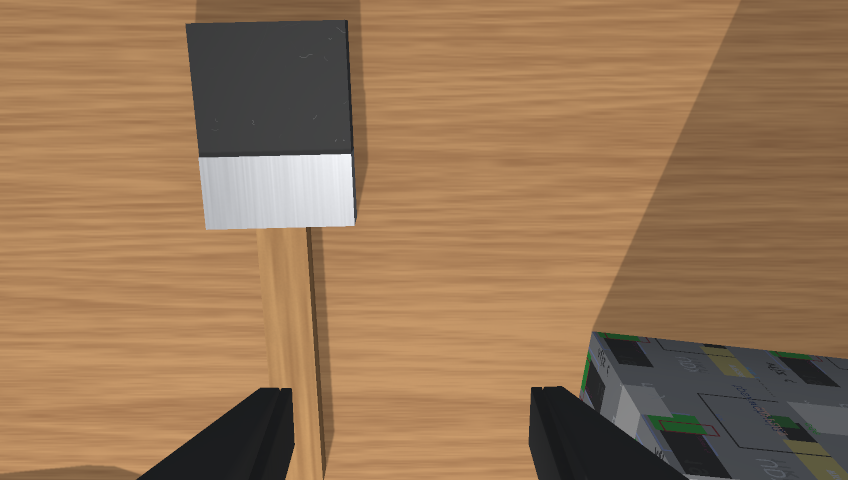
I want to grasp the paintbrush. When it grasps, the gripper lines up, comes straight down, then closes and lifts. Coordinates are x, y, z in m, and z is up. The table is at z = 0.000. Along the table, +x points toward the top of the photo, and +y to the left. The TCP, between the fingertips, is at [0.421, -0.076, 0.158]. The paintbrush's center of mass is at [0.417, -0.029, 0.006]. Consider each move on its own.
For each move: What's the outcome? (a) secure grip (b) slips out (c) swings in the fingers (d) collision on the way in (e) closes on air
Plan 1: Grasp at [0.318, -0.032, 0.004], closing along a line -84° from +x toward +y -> a
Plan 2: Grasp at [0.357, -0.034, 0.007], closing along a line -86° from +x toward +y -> a
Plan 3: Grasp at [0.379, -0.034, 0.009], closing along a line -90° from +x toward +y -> a
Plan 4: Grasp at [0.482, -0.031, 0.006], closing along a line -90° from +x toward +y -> d
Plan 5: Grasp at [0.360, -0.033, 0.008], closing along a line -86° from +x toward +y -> a
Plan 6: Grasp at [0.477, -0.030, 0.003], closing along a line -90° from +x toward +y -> d
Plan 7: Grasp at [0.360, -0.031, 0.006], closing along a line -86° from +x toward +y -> a
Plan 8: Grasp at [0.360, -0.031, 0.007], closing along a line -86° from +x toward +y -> a
